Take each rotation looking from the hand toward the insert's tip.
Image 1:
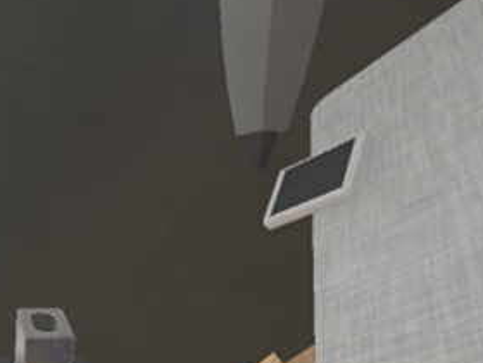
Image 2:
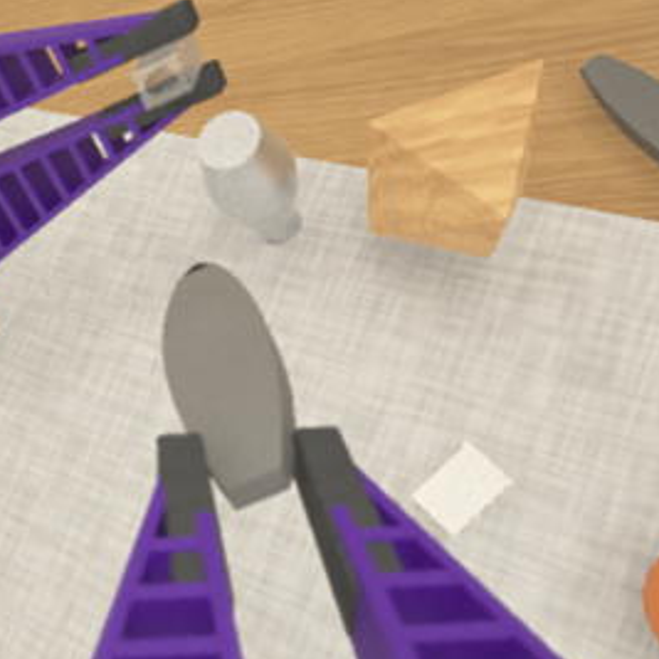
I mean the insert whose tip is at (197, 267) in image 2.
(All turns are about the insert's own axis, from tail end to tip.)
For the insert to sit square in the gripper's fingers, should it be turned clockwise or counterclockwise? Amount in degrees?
24.6° clockwise
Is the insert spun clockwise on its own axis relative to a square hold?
no
